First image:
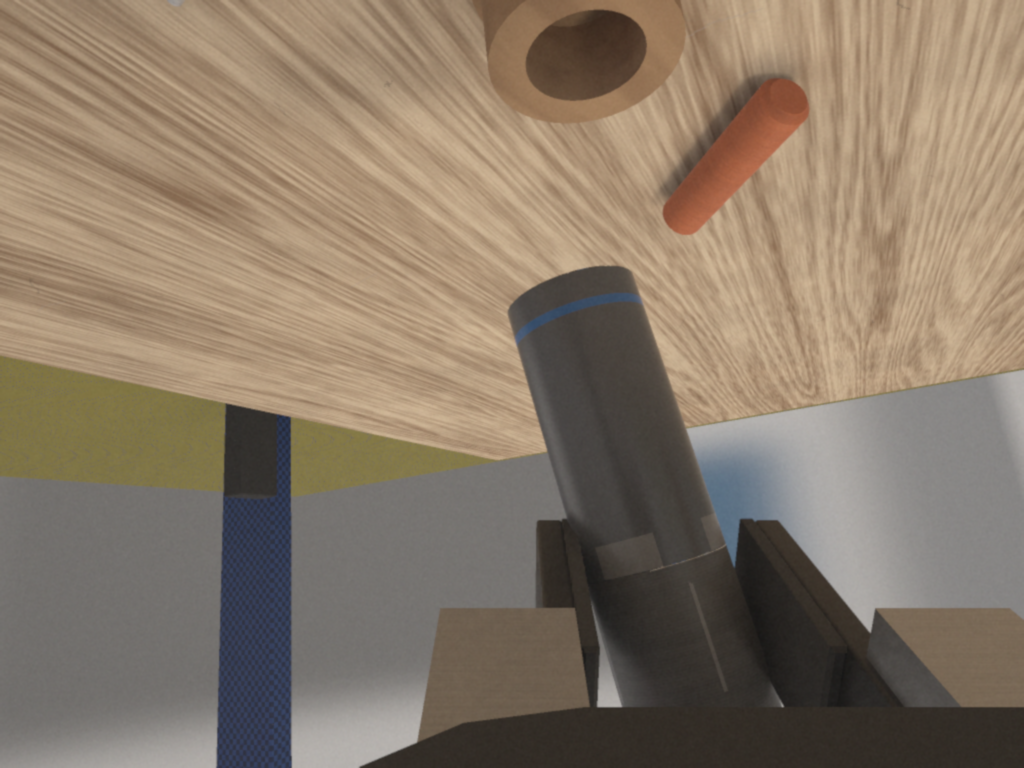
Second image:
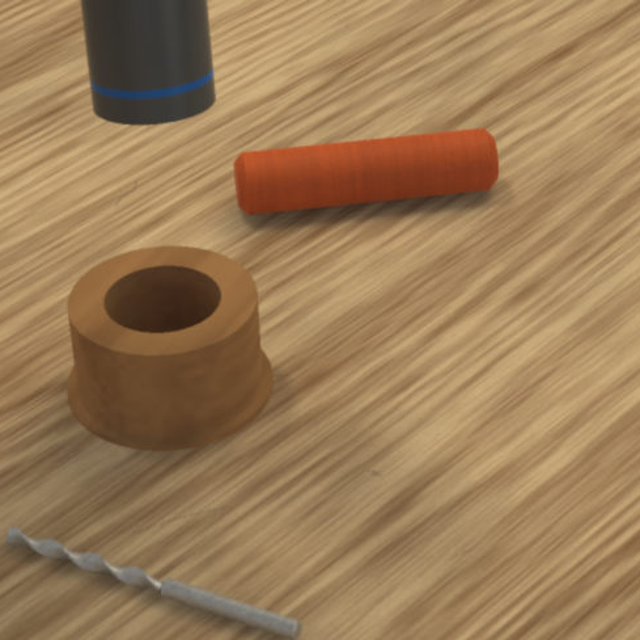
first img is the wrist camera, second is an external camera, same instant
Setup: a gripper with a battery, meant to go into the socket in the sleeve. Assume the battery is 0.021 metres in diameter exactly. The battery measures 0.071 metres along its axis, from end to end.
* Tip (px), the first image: [569, 294]
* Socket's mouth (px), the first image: [585, 59]
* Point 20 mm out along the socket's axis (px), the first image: [599, 155]
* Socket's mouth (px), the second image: [162, 298]
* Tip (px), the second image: [154, 105]
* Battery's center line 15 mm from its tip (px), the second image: [145, 19]
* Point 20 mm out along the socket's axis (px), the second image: [154, 207]
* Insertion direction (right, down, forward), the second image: [0.03, 0.80, 0.59]
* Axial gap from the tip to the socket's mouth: 45.5 mm
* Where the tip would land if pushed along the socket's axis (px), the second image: [173, 323]
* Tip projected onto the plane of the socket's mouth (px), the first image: [540, 60]
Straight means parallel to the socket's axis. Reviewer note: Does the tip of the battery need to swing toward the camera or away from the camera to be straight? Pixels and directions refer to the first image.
The tip needs to swing 4° away from the camera.
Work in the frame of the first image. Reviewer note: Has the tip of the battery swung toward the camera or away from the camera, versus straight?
The tip has swung 4° toward the camera.
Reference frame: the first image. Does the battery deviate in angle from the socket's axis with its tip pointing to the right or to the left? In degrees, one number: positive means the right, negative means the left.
-10
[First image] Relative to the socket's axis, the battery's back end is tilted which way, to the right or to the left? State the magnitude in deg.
Right, 10°
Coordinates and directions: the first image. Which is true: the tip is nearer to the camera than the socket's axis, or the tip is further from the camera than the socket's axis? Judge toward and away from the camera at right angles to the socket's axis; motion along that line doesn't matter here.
Nearer
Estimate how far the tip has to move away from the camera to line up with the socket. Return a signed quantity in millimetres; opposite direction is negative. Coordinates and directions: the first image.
1.9
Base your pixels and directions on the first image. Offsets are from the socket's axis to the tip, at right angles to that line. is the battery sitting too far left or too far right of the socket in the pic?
too far left
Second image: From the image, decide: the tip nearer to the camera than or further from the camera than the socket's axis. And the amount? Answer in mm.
Nearer, 8.1 mm
